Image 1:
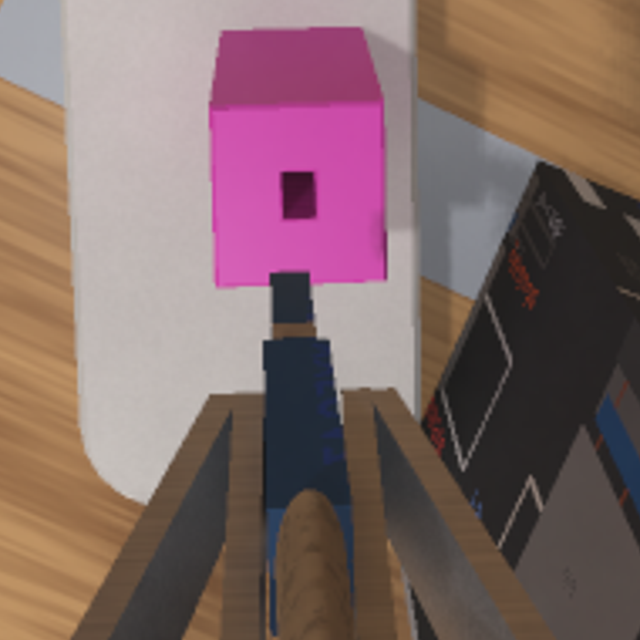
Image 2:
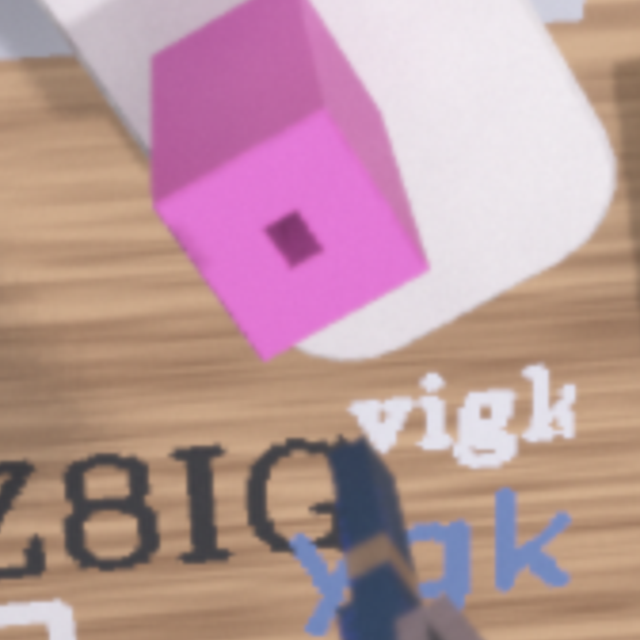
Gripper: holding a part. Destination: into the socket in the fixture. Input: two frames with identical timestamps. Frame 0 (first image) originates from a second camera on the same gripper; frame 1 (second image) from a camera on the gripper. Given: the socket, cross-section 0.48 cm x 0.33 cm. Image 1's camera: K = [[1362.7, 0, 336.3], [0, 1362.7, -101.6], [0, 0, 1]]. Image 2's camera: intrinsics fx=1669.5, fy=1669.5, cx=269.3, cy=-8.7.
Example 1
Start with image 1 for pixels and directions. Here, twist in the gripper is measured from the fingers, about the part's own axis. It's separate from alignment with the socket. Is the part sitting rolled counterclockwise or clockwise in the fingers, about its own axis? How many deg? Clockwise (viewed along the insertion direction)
0.1 degrees counterclockwise

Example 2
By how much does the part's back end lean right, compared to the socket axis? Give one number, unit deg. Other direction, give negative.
+0.9

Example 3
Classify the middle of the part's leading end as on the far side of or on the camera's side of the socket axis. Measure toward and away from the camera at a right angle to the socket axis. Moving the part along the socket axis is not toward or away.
Camera's side

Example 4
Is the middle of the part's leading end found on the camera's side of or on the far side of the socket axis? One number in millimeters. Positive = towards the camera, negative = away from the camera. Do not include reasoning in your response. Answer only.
+2.4

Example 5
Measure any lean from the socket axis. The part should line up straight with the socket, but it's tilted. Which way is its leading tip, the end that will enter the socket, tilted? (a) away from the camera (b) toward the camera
a

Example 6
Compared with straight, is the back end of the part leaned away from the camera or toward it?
Toward the camera

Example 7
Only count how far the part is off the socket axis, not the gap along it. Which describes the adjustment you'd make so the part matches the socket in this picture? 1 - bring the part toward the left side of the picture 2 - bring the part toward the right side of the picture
2

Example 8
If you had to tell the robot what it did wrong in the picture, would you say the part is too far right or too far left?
I'd say it's too far left.
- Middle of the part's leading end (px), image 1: (290, 298)
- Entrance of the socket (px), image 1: (299, 195)
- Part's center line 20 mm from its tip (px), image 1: (299, 421)
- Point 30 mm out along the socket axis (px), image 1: (307, 330)
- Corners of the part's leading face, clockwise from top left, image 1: (269, 271), (308, 269), (310, 325), (271, 327)
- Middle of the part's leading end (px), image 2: (361, 464)
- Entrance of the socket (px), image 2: (293, 240)
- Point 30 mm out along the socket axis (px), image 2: (329, 453)
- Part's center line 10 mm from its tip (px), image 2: (380, 564)
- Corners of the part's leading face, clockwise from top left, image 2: (327, 452), (364, 432), (394, 475), (358, 494)
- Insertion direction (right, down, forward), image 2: [-0.07, -0.35, 0.93]
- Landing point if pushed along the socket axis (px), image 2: (320, 254)
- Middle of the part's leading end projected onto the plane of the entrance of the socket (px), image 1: (285, 172)
